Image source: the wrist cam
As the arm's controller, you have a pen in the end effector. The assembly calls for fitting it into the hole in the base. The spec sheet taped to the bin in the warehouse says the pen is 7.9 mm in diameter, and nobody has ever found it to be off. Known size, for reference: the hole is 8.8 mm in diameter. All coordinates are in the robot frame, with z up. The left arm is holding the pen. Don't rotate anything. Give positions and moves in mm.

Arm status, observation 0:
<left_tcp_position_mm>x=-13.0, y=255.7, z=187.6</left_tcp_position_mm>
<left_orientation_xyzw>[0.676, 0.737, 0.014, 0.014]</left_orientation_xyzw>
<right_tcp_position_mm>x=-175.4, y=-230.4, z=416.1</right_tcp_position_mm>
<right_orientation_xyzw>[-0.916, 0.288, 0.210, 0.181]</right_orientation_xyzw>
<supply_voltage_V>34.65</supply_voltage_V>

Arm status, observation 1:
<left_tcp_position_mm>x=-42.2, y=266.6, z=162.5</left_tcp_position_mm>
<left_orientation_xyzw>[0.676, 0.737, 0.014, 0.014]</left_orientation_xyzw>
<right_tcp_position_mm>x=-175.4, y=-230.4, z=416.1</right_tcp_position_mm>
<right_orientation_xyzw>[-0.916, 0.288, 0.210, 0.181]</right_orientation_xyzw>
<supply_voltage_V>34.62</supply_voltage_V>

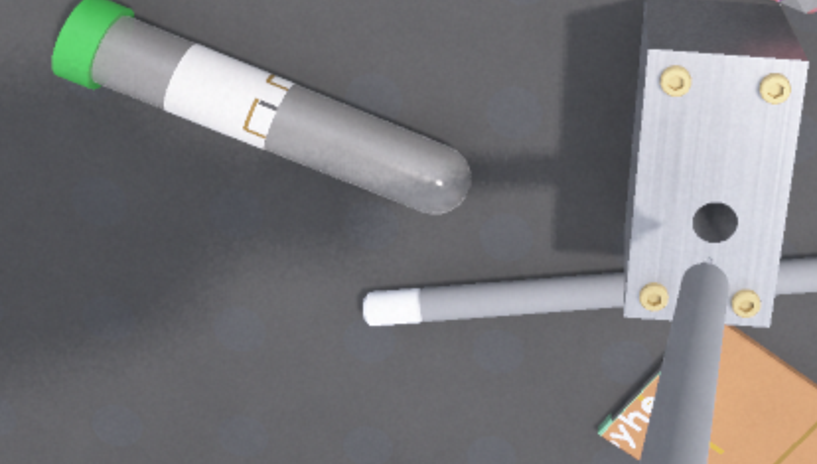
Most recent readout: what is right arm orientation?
[-0.916, 0.288, 0.210, 0.181]
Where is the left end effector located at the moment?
x=-42.2, y=266.6, z=162.5
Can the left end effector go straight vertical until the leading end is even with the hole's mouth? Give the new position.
x=-42.2, y=266.6, z=144.7
